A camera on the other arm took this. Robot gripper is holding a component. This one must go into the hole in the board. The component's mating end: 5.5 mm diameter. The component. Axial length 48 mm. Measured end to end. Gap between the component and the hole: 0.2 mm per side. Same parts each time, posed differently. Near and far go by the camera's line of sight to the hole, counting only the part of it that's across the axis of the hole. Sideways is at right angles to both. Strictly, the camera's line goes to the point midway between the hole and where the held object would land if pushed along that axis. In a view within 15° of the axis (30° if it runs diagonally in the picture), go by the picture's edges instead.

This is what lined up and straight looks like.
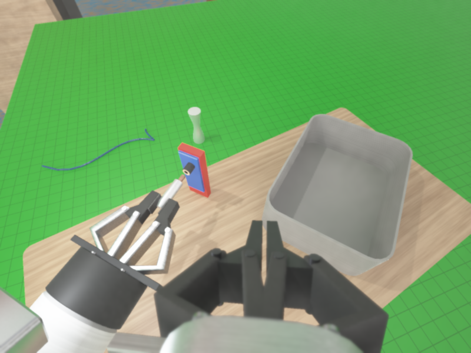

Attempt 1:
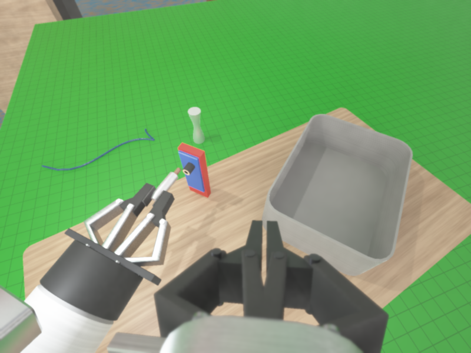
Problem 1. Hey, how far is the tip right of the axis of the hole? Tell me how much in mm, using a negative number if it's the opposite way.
-8.9
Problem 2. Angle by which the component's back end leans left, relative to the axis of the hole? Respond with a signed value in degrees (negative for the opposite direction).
2
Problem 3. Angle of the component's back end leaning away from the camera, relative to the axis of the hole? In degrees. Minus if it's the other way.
0
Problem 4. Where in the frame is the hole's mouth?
(186,172)
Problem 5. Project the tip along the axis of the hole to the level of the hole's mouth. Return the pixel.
(180,167)

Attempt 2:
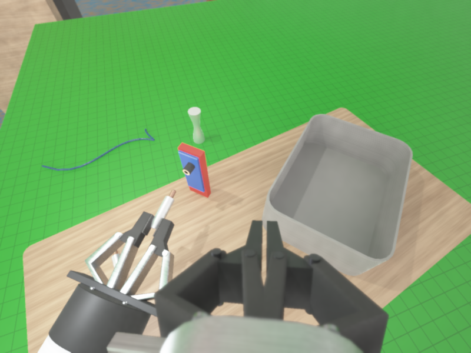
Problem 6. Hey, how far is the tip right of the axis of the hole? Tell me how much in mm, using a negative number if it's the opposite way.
1.4
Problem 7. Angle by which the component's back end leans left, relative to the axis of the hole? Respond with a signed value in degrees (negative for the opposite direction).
-8
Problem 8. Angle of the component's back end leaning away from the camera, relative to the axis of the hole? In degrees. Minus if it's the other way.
2
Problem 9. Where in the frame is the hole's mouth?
(186,172)
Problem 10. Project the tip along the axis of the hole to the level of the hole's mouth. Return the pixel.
(186,173)

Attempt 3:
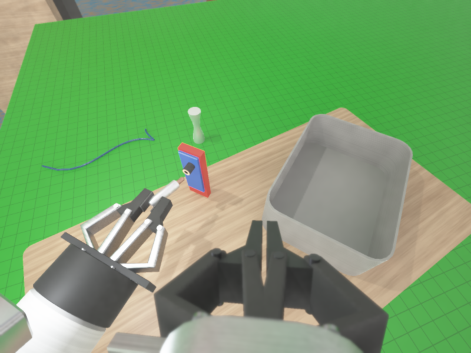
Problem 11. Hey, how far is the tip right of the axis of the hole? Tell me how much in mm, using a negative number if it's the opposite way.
1.5
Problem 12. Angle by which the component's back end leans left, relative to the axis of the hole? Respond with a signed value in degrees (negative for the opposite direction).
14
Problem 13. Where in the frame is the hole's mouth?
(186,172)
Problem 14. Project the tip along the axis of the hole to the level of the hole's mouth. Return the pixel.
(187,172)

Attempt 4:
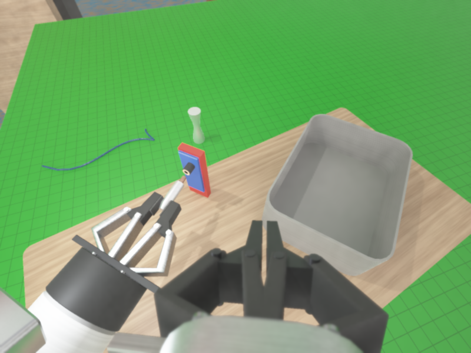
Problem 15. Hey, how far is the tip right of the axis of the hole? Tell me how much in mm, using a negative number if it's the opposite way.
1.7
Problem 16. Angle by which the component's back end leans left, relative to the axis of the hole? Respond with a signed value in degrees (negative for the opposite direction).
-2
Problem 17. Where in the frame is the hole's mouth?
(186,172)
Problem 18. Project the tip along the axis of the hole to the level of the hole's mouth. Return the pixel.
(187,173)

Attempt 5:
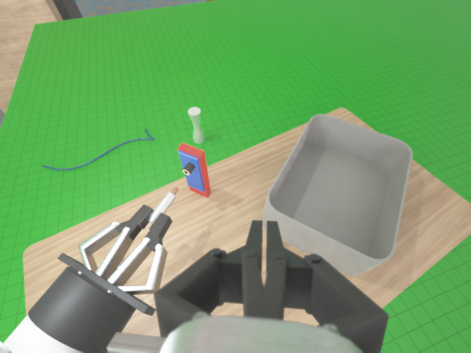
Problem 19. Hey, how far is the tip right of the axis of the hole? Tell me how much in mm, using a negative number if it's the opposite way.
2.3
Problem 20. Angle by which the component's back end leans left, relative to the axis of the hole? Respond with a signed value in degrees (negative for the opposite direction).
0
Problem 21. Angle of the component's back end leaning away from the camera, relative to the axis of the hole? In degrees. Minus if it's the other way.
0
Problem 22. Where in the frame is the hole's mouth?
(186,172)
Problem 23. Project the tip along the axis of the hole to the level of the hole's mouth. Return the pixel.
(187,173)

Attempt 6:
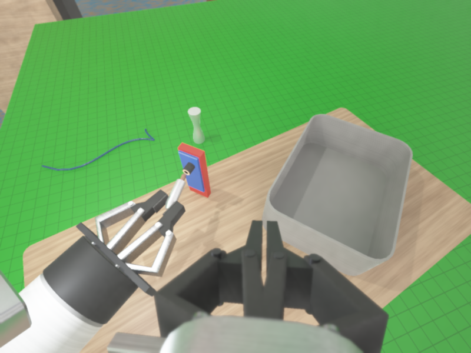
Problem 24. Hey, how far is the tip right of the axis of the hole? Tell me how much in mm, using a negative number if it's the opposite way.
0.0
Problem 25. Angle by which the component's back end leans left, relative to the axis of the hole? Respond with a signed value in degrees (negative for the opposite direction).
-10
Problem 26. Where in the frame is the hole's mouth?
(186,172)
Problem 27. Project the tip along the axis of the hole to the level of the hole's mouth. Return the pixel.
(186,172)

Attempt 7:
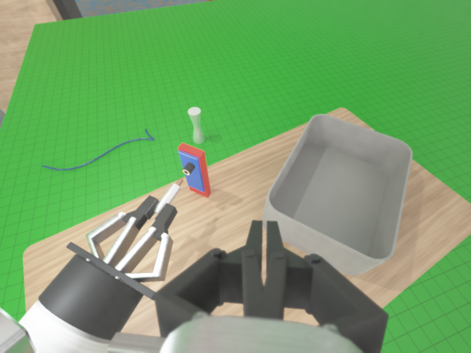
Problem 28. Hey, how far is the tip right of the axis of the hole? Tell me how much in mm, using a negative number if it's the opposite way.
0.6
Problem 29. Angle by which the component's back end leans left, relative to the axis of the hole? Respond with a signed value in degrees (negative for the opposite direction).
-1
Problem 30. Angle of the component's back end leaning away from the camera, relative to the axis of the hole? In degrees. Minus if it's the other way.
2
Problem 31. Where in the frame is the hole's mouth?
(186,172)
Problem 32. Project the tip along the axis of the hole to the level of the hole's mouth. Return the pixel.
(187,171)
